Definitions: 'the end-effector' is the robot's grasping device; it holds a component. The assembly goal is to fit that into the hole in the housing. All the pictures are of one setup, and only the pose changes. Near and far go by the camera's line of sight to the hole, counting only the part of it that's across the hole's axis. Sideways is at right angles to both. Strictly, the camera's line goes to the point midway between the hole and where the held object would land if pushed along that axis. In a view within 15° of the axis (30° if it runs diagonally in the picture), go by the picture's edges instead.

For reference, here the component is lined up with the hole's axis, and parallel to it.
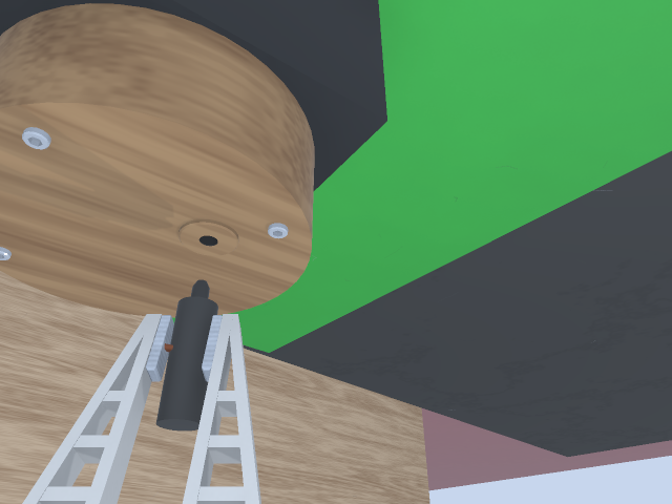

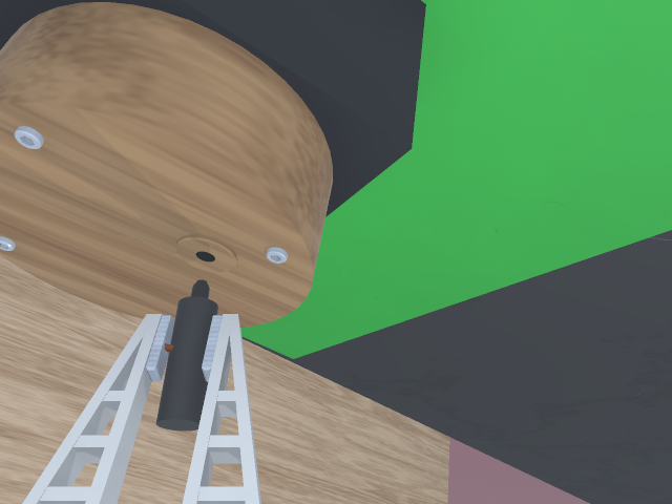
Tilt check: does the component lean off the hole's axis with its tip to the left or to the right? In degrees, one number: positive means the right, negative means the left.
-8.2
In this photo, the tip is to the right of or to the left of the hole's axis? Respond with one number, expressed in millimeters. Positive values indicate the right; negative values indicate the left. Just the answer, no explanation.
1.1
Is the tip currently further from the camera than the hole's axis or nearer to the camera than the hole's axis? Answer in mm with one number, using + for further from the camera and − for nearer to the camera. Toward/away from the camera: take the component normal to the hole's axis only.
2.9
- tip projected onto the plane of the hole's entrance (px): (208, 263)
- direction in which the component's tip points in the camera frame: [0.00, -0.84, 0.54]
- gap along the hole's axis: 5.3 mm

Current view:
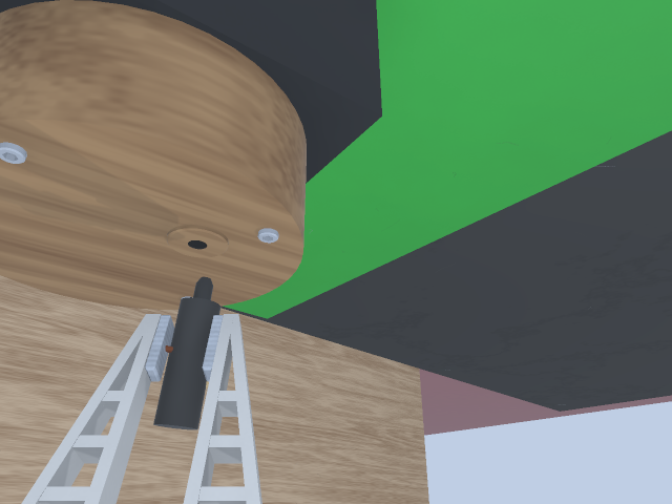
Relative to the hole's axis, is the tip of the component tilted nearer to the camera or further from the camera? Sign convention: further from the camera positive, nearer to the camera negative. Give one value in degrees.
-5.2
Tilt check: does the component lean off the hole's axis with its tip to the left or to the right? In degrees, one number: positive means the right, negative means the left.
3.9
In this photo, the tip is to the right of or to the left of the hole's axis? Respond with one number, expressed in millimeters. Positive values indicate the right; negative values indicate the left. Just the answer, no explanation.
3.0
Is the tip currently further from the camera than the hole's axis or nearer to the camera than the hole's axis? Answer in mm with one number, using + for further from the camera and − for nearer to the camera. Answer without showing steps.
-1.4
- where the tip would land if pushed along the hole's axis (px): (210, 243)
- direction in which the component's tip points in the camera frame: [0.09, -0.91, 0.40]
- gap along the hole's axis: 9.4 mm

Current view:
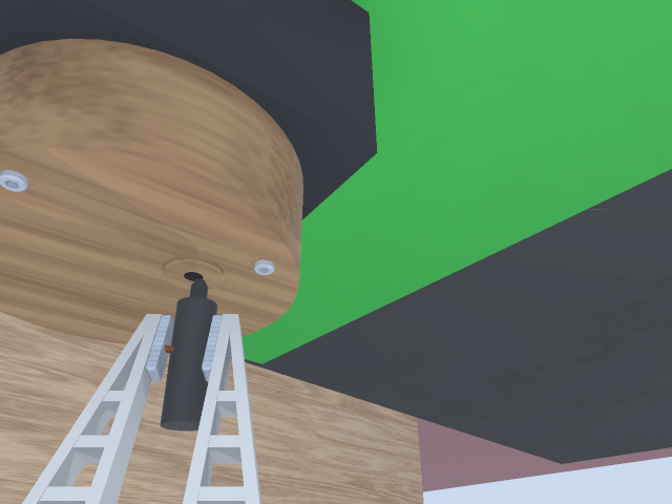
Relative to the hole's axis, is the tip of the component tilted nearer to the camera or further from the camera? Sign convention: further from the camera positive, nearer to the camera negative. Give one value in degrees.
-1.8
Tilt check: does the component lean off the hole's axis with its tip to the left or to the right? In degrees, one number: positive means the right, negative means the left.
-2.2
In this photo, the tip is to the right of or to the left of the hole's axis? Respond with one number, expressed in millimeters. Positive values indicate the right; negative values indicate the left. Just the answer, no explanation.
1.7
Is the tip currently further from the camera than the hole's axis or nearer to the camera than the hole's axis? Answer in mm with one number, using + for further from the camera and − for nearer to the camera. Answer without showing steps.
-3.6
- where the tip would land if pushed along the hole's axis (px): (201, 270)
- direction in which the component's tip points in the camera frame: [-0.03, -0.86, 0.51]
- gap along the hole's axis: 3.0 mm

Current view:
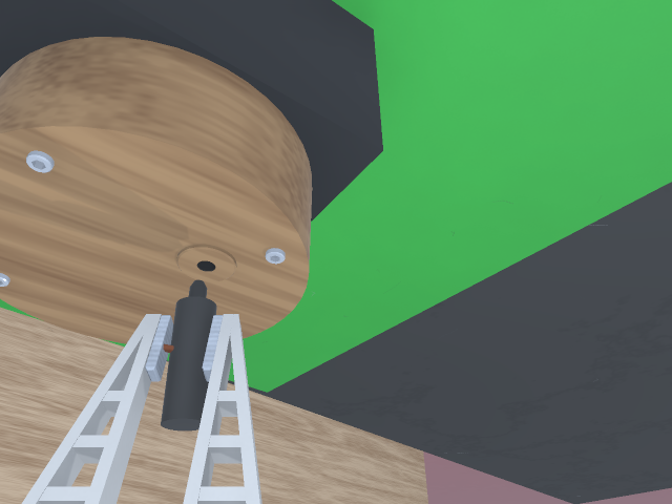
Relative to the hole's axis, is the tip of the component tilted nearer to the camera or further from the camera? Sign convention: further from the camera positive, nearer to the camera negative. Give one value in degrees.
-3.3
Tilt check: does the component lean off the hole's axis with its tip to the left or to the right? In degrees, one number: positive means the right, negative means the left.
-4.1
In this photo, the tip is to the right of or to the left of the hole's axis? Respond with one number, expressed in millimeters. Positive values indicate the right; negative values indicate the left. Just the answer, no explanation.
-1.0
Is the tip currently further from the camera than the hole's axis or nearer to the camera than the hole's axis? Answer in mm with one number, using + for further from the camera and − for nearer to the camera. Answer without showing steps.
-3.6
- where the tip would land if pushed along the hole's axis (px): (203, 257)
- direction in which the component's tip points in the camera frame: [-0.05, -0.84, 0.55]
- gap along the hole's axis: 7.5 mm

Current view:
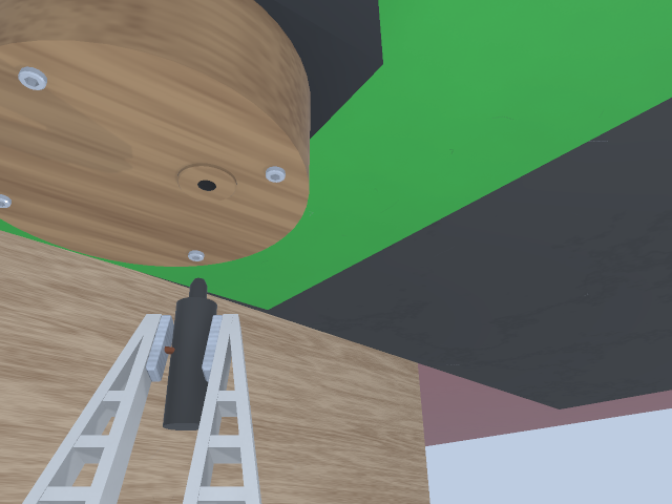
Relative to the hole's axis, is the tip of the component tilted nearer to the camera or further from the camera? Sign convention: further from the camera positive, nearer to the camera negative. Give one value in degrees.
-0.9
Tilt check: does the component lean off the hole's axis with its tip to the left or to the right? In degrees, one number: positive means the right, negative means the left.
-1.7
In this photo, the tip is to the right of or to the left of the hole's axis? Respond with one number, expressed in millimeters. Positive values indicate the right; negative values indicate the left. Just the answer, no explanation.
1.1
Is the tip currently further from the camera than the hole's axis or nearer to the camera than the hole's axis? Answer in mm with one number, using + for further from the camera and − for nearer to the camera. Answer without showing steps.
3.5
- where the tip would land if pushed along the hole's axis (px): (210, 194)
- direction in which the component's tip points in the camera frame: [-0.04, -0.88, 0.46]
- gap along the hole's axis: 24.9 mm

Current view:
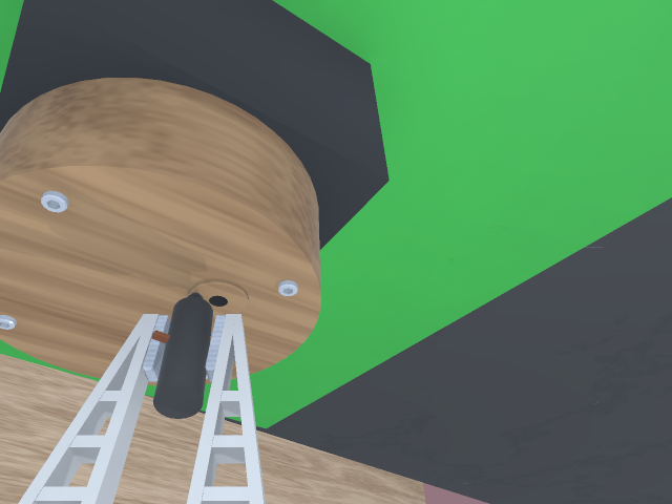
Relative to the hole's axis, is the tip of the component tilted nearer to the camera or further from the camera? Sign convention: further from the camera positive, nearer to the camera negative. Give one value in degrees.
17.0
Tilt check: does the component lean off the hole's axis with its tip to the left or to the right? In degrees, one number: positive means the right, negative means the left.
-0.4
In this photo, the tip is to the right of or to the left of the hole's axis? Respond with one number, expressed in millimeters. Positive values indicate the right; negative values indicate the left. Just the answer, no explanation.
-5.5
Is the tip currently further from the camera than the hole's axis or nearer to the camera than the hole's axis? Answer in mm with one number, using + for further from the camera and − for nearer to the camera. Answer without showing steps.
-2.4
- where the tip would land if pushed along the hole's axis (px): (196, 292)
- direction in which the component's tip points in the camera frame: [-0.12, -0.53, 0.84]
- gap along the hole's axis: 1.1 mm

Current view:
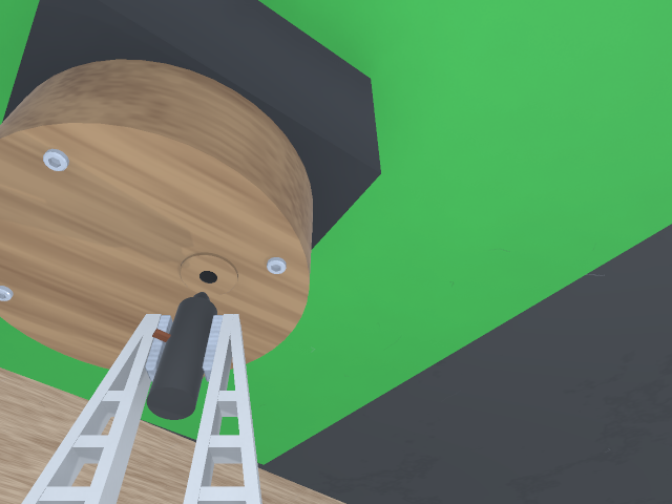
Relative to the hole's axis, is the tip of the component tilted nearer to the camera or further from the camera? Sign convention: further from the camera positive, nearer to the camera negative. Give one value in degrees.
9.7
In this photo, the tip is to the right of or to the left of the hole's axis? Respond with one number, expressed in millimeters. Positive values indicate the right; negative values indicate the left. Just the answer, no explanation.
-0.3
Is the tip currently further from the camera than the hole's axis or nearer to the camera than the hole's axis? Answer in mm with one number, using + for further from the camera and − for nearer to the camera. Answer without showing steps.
-1.4
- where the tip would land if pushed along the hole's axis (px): (208, 273)
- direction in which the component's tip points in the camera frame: [-0.03, -0.55, 0.84]
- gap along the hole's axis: 7.8 mm
